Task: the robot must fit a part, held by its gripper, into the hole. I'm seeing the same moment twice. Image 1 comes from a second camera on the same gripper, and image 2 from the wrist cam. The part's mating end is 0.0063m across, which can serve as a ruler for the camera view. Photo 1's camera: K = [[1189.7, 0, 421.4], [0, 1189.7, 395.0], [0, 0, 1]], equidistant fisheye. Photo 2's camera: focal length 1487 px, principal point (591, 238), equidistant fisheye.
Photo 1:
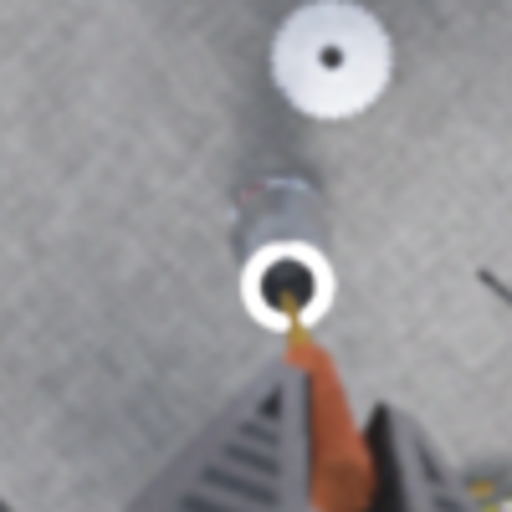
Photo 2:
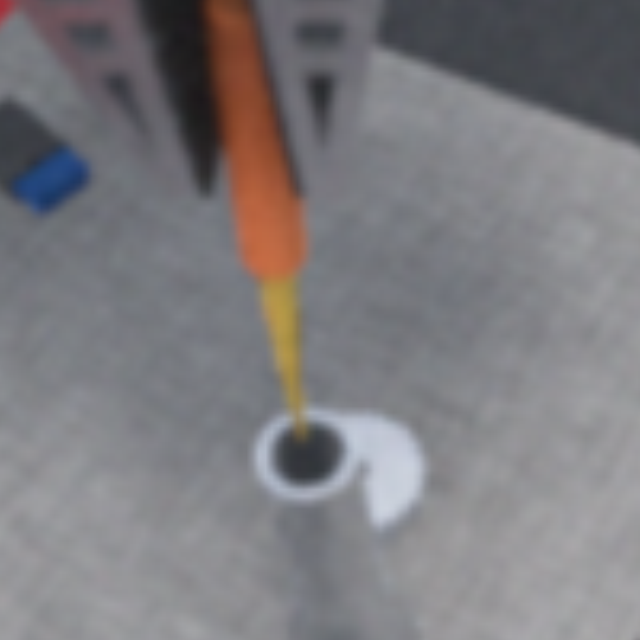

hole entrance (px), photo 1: (287, 286)
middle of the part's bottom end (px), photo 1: (286, 294)
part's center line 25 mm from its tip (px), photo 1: (295, 326)
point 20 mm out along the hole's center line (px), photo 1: (290, 304)
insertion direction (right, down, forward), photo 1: [-0.13, -0.27, 0.95]
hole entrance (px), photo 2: (307, 453)
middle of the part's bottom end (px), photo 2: (300, 435)
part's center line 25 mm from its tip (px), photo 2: (288, 355)
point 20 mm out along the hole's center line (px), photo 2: (291, 388)
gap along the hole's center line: 7 mm
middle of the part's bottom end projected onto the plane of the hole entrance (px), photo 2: (305, 456)
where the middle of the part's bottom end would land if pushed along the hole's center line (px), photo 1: (286, 288)
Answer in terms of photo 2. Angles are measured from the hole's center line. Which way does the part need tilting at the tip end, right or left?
Right
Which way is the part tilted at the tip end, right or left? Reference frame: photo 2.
Left
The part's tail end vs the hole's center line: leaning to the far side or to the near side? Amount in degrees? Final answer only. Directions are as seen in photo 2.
3.5 degrees to the near side
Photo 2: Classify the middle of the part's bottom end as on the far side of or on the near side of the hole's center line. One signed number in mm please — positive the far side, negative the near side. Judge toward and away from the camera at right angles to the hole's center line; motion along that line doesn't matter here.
0
